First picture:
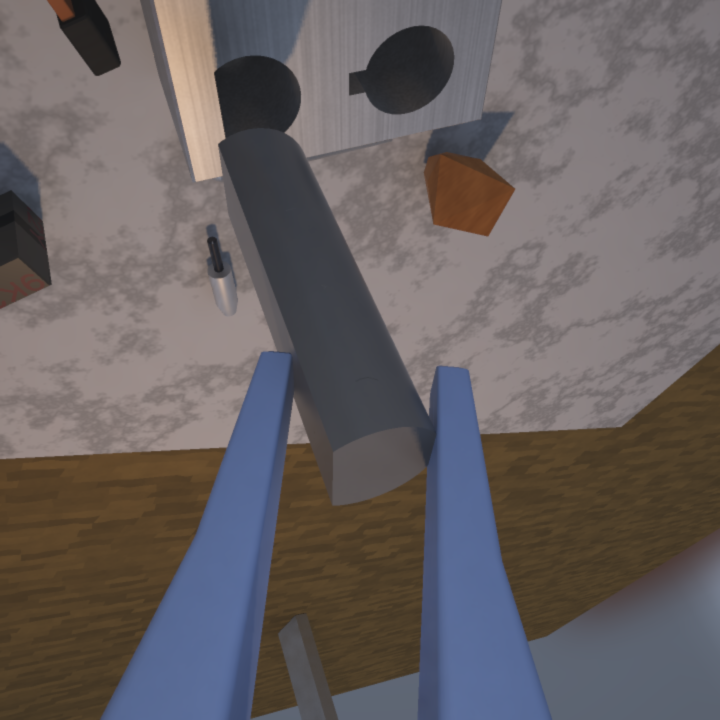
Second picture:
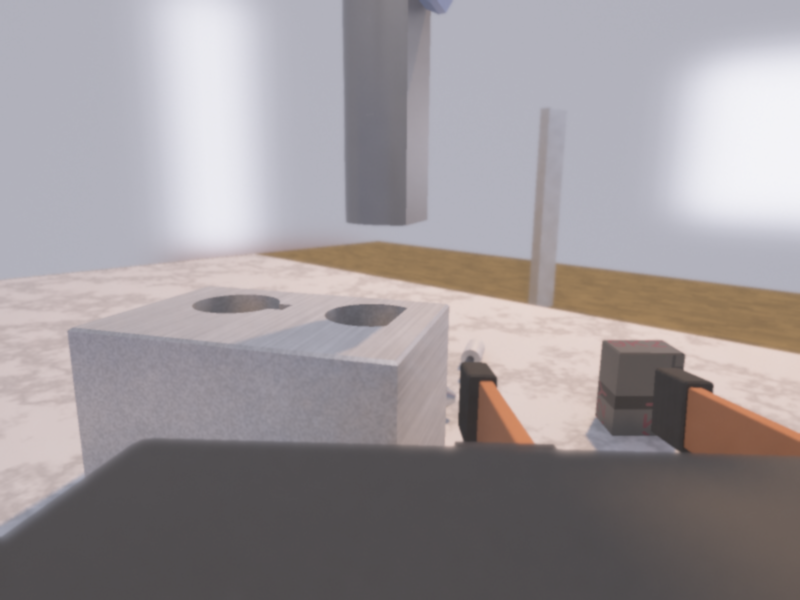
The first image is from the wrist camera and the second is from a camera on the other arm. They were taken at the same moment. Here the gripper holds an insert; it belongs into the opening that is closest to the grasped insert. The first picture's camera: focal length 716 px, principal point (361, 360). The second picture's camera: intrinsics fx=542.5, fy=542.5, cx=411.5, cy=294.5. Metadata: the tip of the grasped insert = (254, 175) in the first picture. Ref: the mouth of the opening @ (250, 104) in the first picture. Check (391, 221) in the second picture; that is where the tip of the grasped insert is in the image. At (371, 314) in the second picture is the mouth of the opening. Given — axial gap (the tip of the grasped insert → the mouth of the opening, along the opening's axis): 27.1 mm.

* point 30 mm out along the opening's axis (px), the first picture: (282, 179)
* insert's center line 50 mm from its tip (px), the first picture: (318, 335)
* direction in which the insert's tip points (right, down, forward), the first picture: [-0.34, -0.78, 0.53]
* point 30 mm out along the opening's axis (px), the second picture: (371, 210)
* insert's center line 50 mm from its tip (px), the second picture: (392, 26)
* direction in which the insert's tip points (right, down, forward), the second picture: [-0.01, 0.98, 0.21]
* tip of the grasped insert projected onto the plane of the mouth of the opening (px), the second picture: (391, 316)
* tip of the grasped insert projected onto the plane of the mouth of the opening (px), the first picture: (227, 107)

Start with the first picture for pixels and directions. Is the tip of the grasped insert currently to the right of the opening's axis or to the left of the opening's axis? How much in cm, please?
left, 0.59 cm

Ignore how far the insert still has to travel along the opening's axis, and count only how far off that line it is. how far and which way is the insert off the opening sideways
5.9 mm left

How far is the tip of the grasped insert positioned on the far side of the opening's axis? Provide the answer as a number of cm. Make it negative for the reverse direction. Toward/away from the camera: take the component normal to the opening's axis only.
-0.18
